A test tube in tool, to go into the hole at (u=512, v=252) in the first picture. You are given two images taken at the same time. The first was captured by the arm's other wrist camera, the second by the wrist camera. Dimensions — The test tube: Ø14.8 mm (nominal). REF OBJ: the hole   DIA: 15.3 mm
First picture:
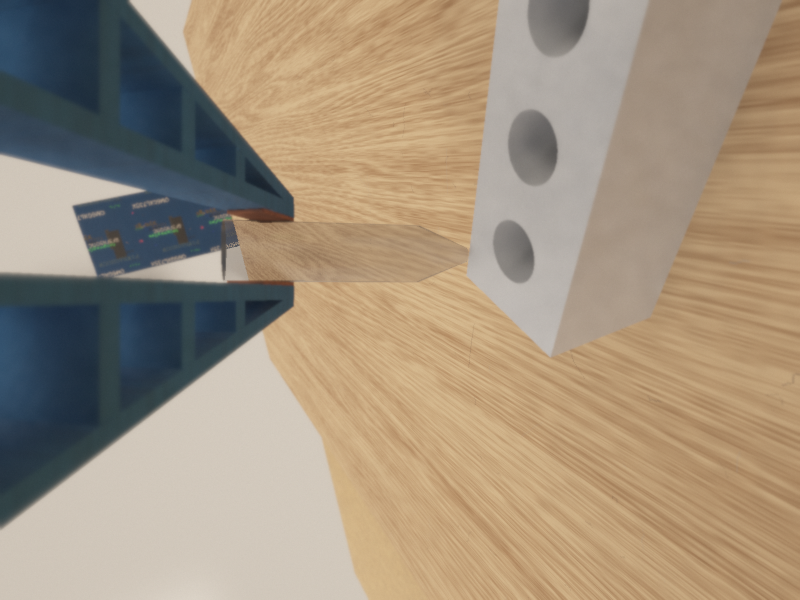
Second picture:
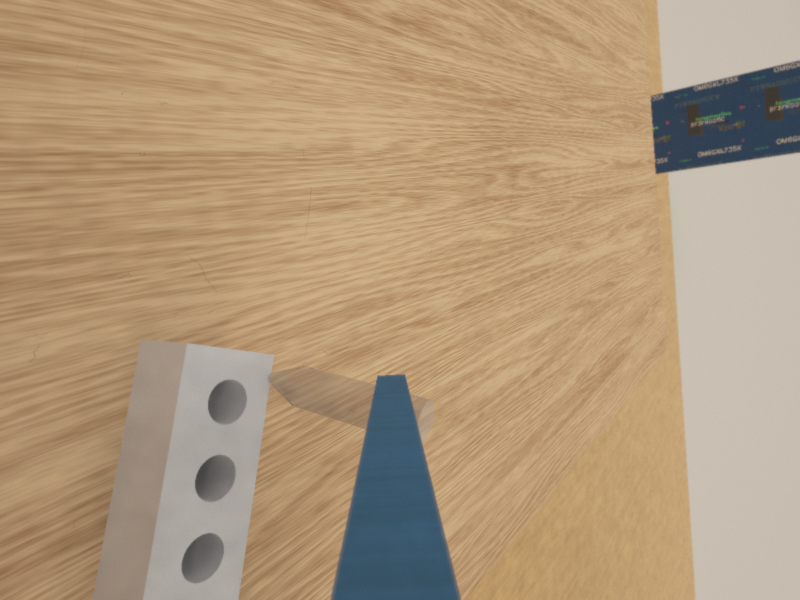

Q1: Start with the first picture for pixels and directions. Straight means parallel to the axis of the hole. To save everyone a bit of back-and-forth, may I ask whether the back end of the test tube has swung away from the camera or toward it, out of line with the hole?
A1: Away
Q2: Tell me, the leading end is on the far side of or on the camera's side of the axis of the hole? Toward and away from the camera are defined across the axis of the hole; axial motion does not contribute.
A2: far side
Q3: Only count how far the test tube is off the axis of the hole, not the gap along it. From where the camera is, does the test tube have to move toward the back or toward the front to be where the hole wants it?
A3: front
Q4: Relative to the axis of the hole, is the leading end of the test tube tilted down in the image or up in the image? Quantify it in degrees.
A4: 17° down
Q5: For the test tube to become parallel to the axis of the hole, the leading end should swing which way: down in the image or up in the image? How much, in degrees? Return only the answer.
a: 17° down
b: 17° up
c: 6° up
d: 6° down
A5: b
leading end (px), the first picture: x=466, y=254
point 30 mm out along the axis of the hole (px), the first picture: x=397, y=287
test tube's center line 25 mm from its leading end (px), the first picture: x=372, y=253
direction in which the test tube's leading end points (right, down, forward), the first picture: [0.98, 0.00, 0.22]
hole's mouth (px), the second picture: x=228, y=401
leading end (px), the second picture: x=271, y=377
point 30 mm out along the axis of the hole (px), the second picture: x=284, y=413
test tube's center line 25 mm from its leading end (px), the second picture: x=329, y=394
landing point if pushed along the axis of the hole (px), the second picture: x=267, y=377
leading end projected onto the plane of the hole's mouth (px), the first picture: x=472, y=253
